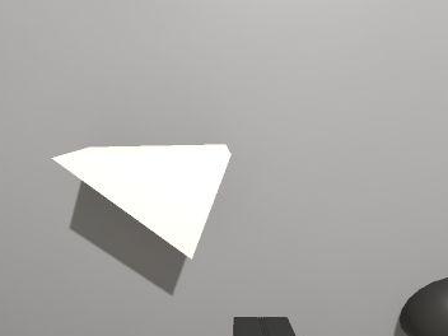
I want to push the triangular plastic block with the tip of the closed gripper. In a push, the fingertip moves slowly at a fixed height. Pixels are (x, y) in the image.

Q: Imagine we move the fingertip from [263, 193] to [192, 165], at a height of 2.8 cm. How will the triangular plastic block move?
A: It slides, and turns counterclockwise by about 25° (seen from above).
